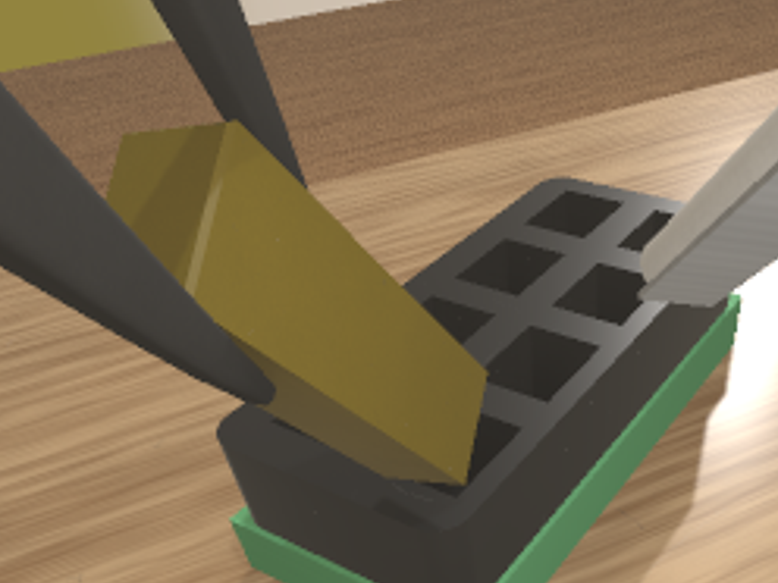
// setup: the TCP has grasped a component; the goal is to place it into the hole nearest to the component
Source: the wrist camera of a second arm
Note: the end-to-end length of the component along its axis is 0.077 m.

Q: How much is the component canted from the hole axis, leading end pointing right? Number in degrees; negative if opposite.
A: 24
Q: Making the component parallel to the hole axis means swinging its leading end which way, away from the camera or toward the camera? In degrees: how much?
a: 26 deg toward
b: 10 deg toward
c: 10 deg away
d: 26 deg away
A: a
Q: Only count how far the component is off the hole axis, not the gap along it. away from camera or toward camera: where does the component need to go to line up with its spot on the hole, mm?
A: away from camera, 5.4 mm
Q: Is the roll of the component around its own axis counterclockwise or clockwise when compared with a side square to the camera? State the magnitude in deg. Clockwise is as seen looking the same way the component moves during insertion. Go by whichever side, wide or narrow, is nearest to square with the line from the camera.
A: Counterclockwise, 28 deg
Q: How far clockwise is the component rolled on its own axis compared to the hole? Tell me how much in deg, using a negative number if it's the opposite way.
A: -14
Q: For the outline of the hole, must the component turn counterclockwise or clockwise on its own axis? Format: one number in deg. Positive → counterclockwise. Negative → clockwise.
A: -14
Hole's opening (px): (451,446)
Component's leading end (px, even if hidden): (437,427)
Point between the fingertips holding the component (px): (283,308)
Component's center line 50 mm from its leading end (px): (289,315)
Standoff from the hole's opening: 10.2 mm
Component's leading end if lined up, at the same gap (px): (445,410)
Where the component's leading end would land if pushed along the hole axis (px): (443,463)
